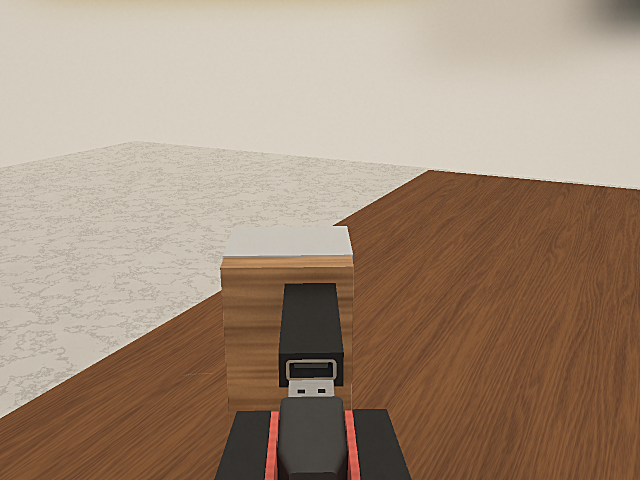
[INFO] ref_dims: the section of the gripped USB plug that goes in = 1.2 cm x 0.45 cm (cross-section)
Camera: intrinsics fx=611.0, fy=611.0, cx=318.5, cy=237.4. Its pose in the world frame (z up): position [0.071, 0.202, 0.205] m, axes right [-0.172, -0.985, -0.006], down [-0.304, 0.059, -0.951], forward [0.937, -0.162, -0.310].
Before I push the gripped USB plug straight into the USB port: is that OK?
Yes. It's lined up and straight, so guide it straight in.

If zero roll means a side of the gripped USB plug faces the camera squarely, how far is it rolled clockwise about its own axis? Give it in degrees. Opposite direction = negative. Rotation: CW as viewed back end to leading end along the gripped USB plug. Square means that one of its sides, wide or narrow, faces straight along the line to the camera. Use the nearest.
0.2

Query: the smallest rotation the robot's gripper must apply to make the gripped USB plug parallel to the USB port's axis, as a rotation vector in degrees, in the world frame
[0, 0, 0]

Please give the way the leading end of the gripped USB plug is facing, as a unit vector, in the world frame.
[0.99, -0.15, 0.00]
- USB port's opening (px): (311, 370)
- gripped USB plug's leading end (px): (311, 386)
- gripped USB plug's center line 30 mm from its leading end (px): (312, 460)
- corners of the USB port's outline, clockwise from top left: (289, 362), (333, 362), (333, 377), (289, 378)
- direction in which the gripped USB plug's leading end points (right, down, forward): [-0.02, -0.31, 0.95]
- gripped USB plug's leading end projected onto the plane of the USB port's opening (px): (311, 370)
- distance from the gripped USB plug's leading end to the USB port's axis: 0 mm
